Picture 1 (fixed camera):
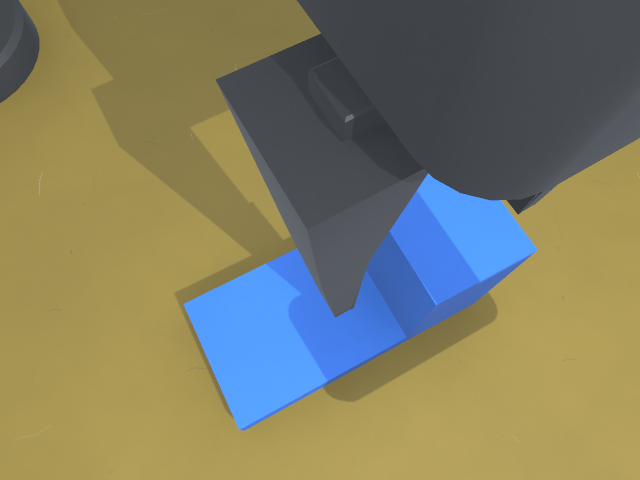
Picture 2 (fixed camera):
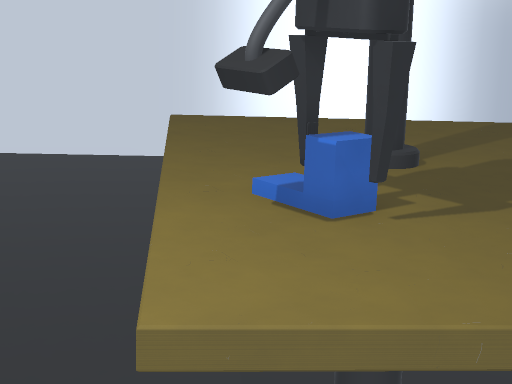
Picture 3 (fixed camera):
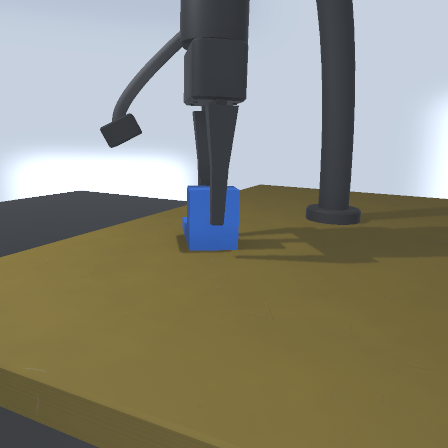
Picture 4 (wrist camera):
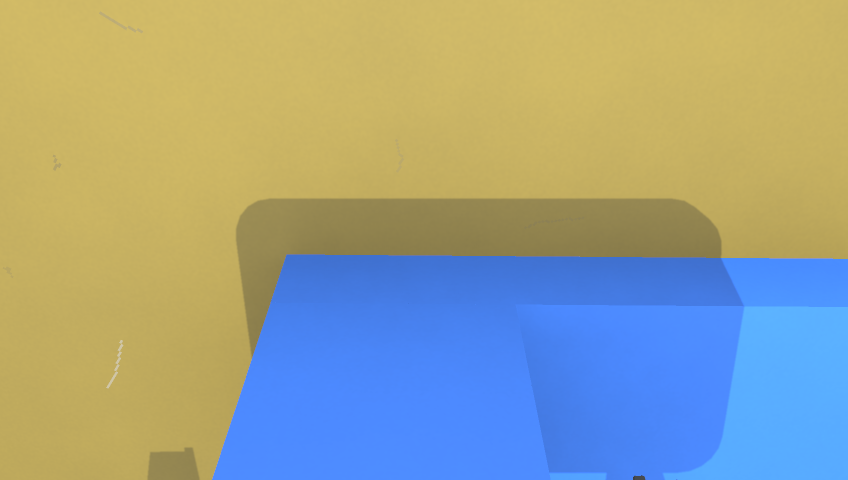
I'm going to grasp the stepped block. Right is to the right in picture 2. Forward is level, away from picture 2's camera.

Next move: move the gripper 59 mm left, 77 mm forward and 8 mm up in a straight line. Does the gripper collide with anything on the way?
Yes.
